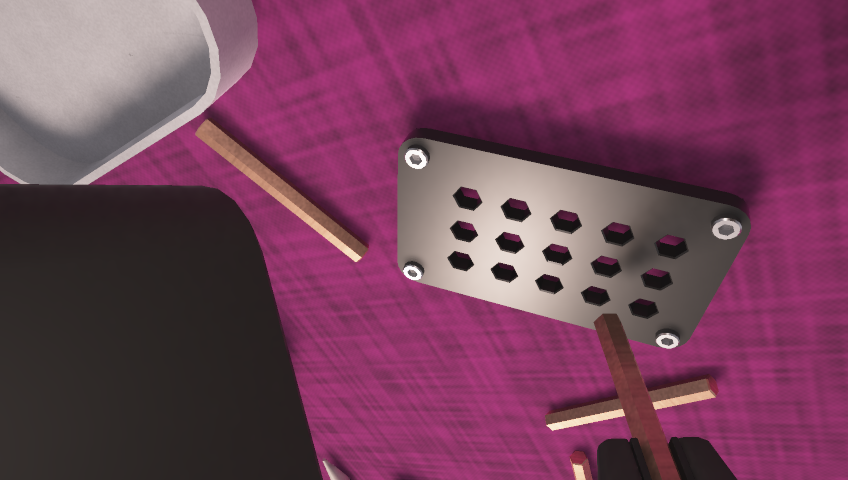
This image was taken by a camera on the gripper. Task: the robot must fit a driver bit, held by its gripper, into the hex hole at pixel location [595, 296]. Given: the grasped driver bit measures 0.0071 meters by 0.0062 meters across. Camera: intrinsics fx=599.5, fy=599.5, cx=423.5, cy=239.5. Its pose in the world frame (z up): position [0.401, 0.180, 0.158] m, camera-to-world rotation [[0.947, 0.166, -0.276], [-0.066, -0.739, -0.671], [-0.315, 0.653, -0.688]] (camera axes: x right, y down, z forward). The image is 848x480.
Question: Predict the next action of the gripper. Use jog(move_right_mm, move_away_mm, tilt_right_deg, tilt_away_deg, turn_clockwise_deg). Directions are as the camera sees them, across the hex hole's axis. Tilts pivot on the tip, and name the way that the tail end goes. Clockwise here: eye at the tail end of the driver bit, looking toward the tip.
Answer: jog(-3.8, 3.3, -20, 4, 3)

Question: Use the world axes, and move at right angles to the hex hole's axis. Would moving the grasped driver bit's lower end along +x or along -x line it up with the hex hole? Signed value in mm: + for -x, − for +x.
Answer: 4

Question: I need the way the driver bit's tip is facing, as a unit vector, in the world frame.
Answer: [-0.34, -0.07, -0.94]

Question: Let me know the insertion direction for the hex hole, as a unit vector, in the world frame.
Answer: [0.00, 0.00, -1.00]

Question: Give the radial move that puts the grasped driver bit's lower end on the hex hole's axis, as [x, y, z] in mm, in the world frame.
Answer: [-3.7, -3.5, 0.0]
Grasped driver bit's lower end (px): (606, 320)
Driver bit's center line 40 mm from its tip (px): (657, 461)
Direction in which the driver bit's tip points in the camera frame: [-0.02, -0.62, 0.79]
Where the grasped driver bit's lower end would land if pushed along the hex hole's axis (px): (611, 290)
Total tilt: 20.3°
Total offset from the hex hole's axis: 5 mm
